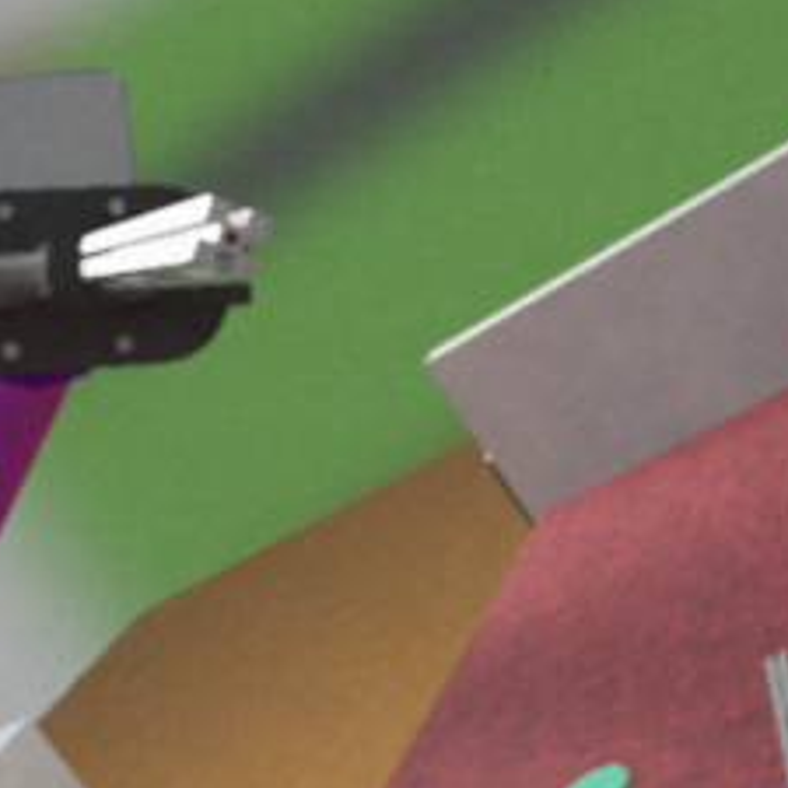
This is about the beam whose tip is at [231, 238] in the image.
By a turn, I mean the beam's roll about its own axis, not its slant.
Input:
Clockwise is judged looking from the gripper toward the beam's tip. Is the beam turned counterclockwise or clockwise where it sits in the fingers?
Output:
counterclockwise
